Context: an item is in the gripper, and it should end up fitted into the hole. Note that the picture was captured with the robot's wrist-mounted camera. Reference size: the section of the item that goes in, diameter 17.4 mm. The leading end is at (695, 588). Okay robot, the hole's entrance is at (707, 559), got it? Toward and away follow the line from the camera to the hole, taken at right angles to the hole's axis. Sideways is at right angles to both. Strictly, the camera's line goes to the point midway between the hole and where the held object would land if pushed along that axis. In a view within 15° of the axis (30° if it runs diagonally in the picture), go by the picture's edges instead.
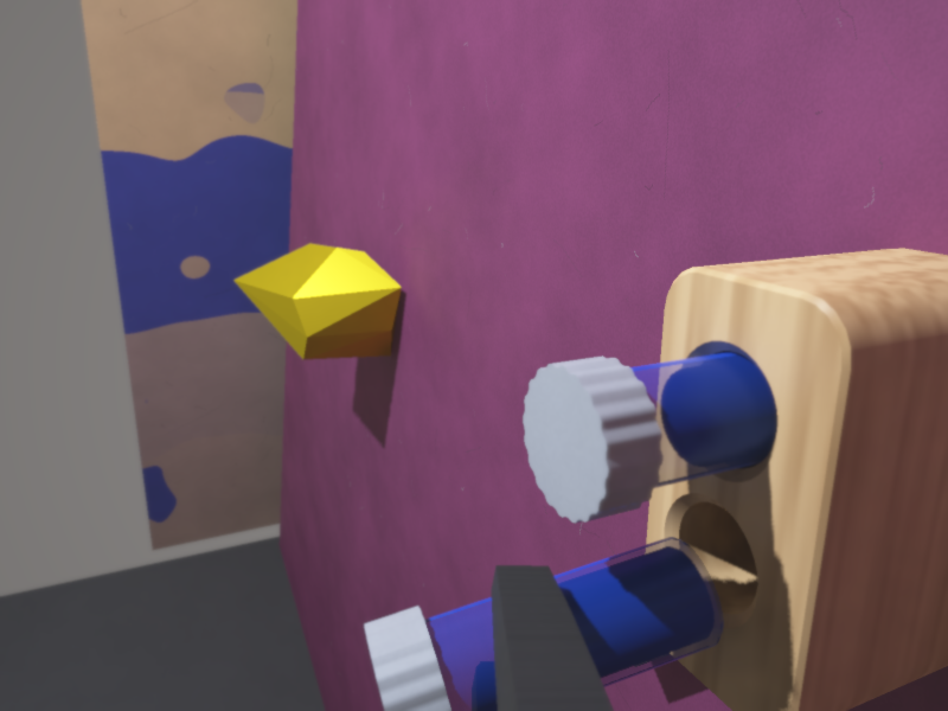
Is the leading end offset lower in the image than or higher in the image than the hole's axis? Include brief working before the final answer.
Leading end at (695, 588), hole at (707, 559)
Gap along the axis ≈ 3.5 mm
Pushed straight in, it lands at (712, 583)
Its miss has a component of 23.9 px down in the image
Scale that way ≈ 6.63 px/mm
Offset = 23.9 / 6.63 = 3.6 mm
So: Lower

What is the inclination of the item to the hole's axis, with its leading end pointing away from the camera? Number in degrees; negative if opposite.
-15

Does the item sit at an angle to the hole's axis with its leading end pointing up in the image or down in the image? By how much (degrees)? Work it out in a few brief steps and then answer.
Leading end at (695, 588)
50 mm back along its center line: (389, 697)
If it were straight, that would be at (396, 682)
The difference has a component of 14.8 px down in the image
At about 7.75 px/mm, that's 14.8 / 7.75 = 1.9 mm
Its tail end leans asin(1.9 / 50) = 2° that way, so its leading end points up in the image
So: Up, 2 deg

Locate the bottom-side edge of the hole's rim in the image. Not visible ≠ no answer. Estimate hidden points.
(728, 616)

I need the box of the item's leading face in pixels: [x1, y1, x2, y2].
[670, 540, 723, 638]

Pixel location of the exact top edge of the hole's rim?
(686, 505)

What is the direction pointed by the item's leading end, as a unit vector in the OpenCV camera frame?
[0.95, -0.26, 0.20]
